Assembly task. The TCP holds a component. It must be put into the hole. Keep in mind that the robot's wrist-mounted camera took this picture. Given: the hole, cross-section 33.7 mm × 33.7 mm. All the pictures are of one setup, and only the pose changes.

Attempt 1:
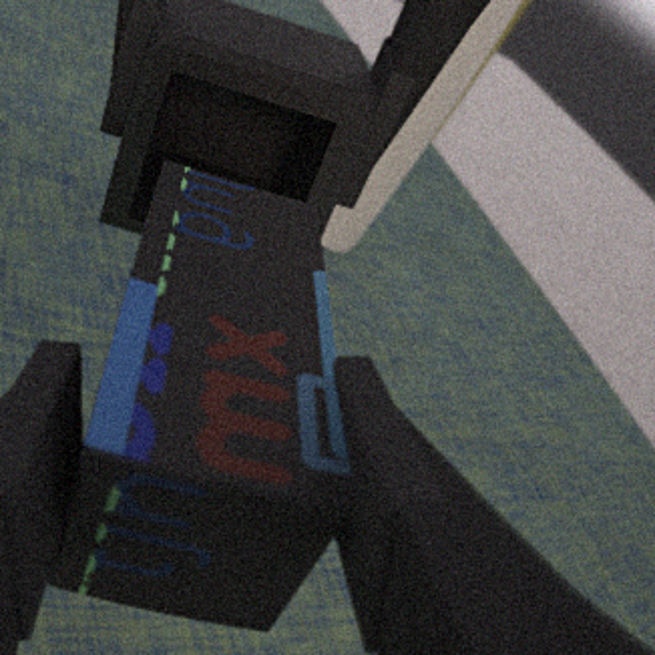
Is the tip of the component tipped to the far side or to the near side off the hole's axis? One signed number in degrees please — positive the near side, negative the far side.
0

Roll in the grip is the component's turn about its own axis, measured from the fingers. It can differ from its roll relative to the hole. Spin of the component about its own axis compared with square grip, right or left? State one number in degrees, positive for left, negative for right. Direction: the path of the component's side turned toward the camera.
-14

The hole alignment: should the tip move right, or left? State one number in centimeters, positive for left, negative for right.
-0.02
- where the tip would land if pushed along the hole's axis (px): [226, 178]

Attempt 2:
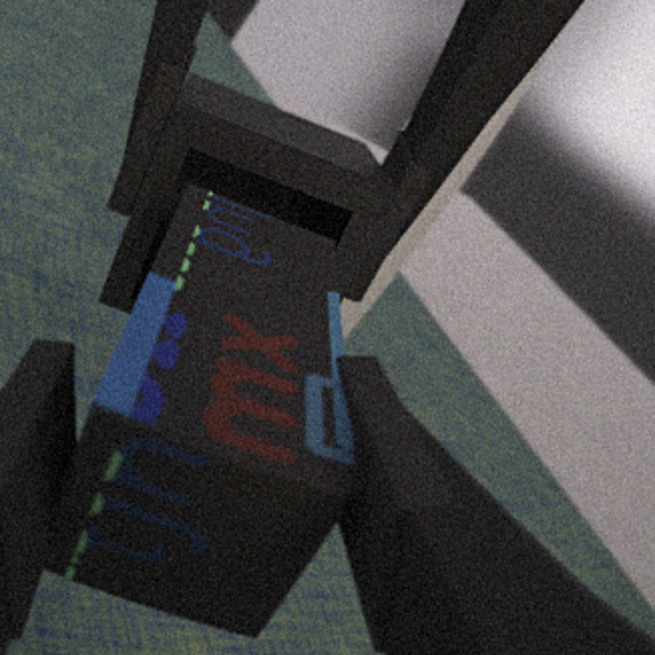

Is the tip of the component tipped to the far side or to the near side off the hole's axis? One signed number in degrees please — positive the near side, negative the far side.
+3

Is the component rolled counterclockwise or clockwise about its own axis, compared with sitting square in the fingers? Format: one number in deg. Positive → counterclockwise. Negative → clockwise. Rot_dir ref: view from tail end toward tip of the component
-18

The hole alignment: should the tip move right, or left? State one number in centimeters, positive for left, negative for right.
-0.09
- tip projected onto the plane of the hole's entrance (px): [235, 240]

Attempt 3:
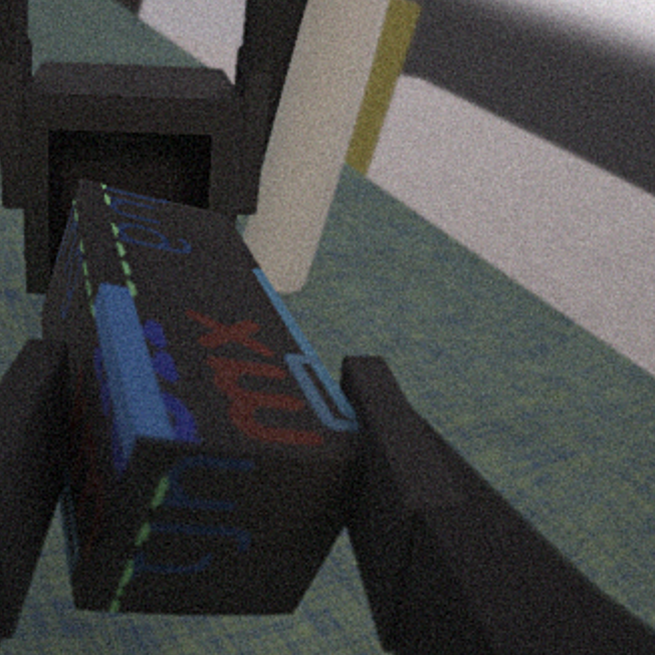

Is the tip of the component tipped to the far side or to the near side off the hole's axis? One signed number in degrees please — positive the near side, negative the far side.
+3

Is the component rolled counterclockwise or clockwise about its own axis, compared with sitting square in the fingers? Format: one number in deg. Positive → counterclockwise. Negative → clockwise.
-17

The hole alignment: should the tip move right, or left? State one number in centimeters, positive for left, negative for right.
+0.06
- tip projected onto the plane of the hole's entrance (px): [131, 201]

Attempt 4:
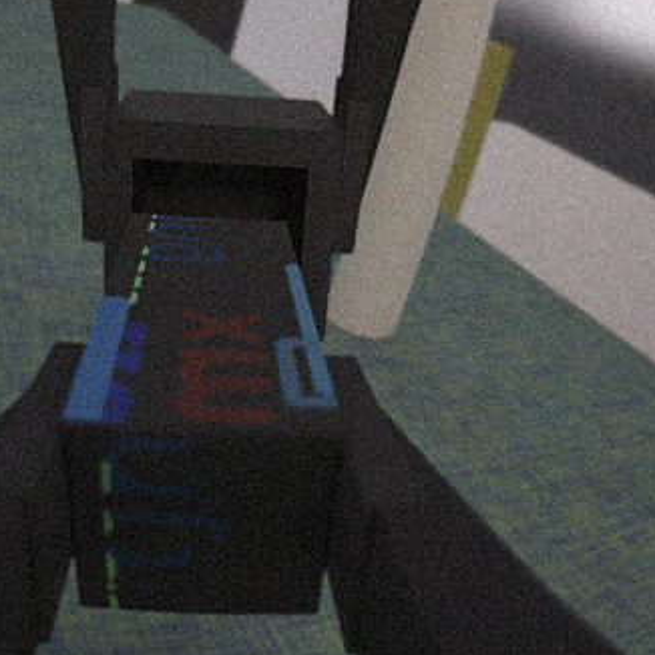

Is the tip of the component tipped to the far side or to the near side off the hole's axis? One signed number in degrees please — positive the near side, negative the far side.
0

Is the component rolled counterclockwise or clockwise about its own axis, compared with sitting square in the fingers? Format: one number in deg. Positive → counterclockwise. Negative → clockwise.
0

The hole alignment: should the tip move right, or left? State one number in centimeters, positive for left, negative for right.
-0.17
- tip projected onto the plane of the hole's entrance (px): [207, 249]

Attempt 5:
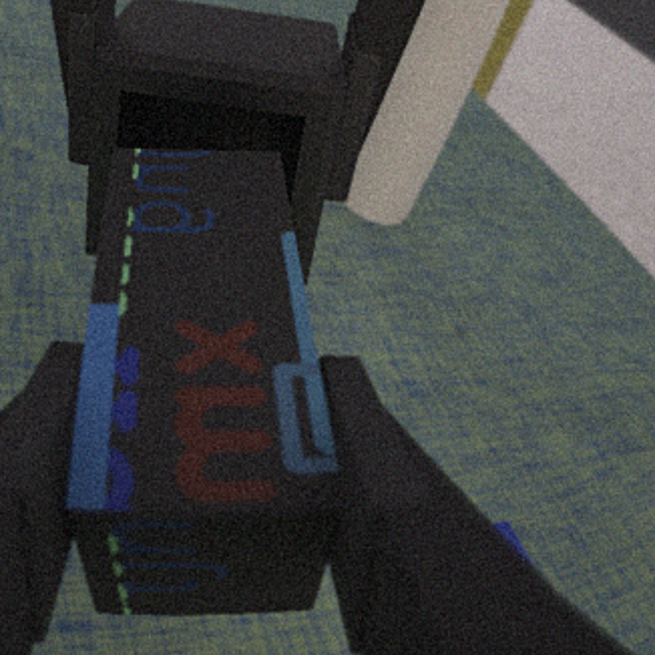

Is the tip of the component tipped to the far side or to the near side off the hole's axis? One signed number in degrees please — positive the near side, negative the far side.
+6

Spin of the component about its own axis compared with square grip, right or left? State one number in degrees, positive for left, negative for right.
0
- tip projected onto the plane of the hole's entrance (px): [205, 165]

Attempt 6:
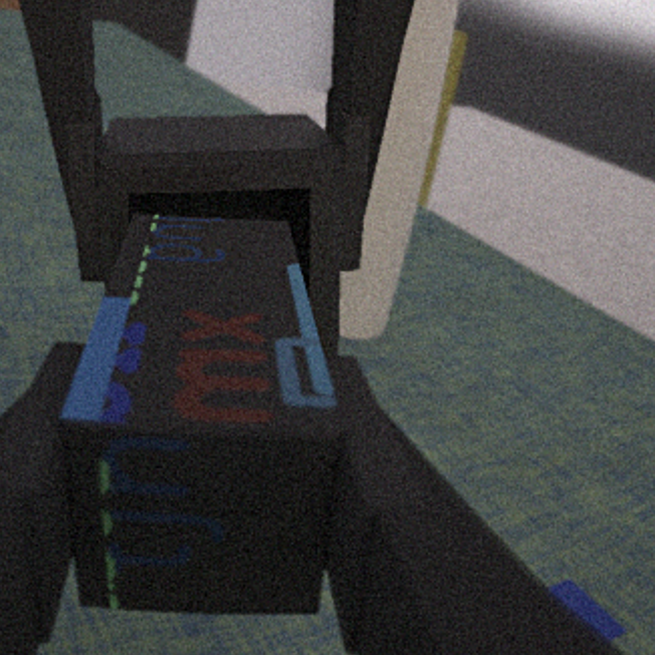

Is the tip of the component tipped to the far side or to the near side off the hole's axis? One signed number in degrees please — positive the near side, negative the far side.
0

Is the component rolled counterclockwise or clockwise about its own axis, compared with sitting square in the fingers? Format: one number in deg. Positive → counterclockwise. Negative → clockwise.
0

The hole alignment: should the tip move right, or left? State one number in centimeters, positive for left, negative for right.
-0.28
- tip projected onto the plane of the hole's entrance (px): [204, 262]

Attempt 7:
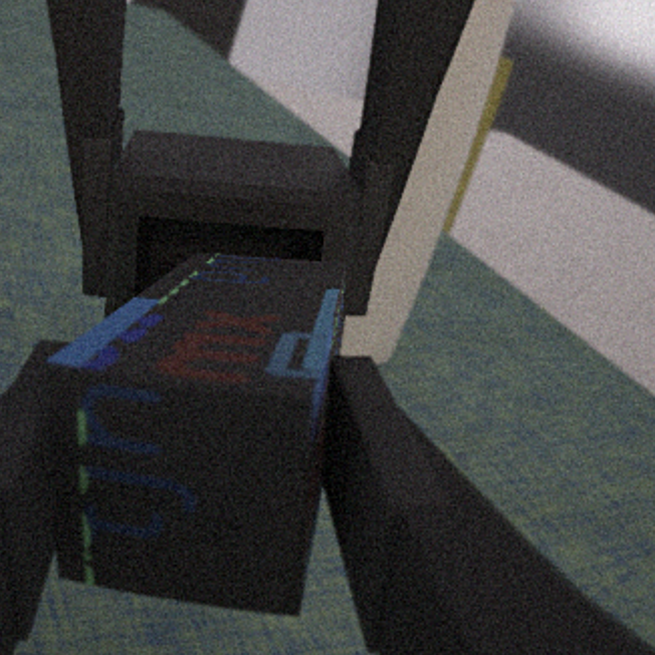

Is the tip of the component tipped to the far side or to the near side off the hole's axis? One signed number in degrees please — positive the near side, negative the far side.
-11

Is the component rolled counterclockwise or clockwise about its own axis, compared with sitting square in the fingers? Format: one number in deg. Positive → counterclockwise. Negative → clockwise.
+1

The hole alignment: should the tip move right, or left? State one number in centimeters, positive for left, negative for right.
+0.75
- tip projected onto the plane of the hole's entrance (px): [264, 305]
